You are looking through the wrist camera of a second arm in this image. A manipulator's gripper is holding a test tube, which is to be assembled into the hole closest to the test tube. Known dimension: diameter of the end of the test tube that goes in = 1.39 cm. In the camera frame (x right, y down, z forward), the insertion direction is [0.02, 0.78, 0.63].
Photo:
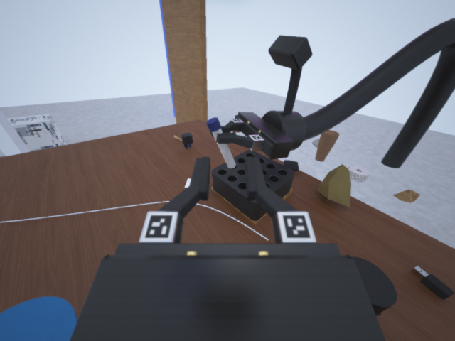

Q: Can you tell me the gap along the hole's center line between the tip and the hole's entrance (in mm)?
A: 25.6 mm
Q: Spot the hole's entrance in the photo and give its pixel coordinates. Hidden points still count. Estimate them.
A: [232, 178]
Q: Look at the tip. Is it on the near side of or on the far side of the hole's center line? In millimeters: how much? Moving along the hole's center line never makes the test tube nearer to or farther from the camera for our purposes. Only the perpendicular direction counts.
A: Can't tell exactly from this view: probably between 1.0 mm to the near side and 11.0 mm to the far side. I'd look again from closer, or from another side.
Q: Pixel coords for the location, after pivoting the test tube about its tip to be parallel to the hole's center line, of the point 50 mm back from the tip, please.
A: [231, 139]
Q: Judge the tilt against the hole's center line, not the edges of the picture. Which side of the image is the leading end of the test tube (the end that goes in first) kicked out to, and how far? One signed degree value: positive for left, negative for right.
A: -19°
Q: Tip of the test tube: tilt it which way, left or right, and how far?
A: 19° to the left
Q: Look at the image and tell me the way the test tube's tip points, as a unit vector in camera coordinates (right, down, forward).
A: [0.34, 0.71, 0.62]
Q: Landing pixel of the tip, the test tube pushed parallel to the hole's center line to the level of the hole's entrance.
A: [232, 177]
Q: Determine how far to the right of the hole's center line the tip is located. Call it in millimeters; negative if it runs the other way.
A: -0.3
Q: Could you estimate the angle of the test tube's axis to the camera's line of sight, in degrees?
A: 53°
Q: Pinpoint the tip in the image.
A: [232, 166]
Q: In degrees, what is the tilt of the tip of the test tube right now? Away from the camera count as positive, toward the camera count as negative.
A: +3°
